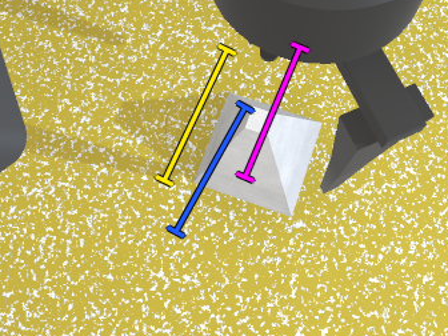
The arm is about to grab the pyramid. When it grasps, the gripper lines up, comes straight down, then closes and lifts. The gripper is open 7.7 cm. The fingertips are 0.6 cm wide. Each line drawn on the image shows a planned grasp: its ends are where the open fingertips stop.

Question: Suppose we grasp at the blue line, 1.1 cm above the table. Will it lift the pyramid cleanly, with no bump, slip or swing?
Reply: No.
